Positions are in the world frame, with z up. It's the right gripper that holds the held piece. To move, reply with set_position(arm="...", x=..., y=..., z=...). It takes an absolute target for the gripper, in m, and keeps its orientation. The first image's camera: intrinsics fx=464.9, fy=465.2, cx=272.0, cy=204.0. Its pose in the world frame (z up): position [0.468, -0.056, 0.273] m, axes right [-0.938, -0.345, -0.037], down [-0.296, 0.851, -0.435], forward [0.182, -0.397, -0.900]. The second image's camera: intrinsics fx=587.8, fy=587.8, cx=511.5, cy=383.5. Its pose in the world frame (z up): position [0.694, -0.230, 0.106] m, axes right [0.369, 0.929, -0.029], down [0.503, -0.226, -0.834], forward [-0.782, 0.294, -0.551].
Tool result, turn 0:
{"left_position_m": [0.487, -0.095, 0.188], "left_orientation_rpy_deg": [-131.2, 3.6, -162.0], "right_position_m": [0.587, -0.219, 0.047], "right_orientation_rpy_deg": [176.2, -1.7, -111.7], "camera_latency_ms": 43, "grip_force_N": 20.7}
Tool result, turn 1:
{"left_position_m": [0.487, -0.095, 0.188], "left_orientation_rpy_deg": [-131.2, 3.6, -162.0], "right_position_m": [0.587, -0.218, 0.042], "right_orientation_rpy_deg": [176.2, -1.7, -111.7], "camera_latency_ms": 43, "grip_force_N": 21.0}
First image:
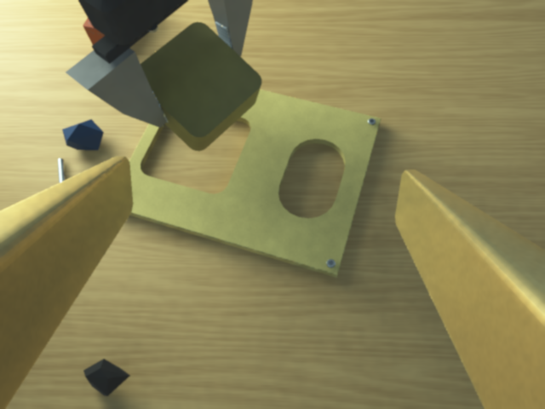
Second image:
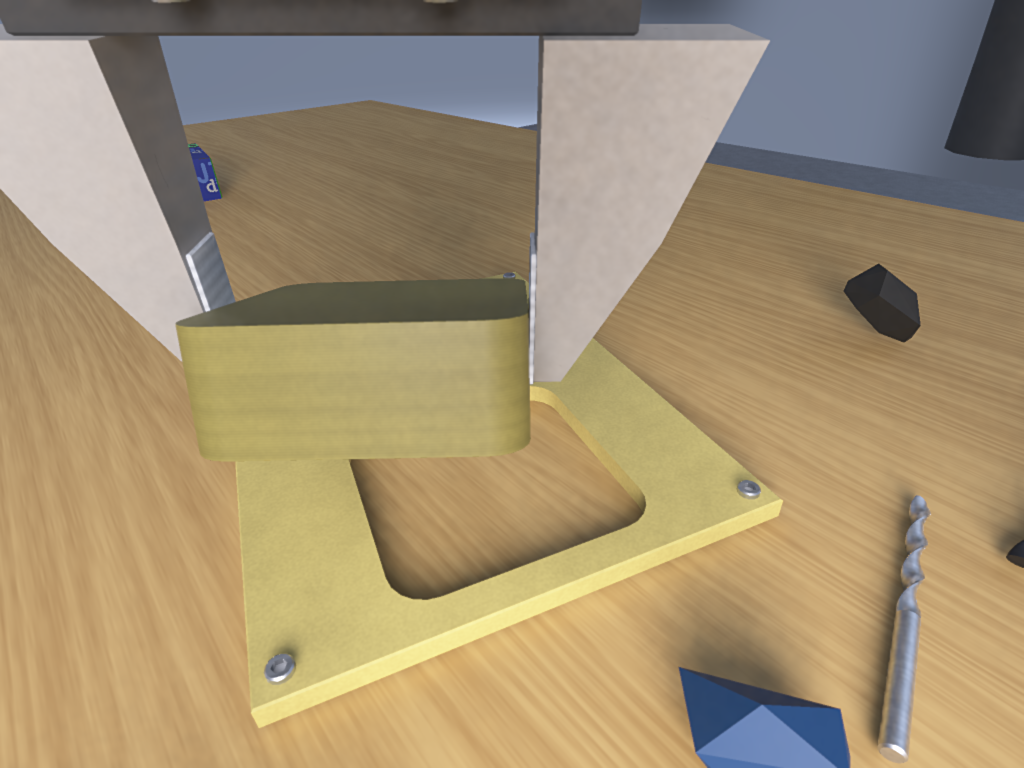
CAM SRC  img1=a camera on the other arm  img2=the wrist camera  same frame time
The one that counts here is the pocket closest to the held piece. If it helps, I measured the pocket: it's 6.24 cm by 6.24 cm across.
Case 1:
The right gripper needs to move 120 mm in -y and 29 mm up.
set_position(arm="right", x=0.587, y=-0.338, z=0.071)

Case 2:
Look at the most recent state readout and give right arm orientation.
[176.2, -1.7, -111.7]

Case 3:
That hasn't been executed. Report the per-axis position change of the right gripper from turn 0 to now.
[0.000, 0.001, -0.005]

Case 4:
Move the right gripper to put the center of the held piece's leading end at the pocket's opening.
set_position(arm="right", x=0.585, y=-0.197, z=0.014)
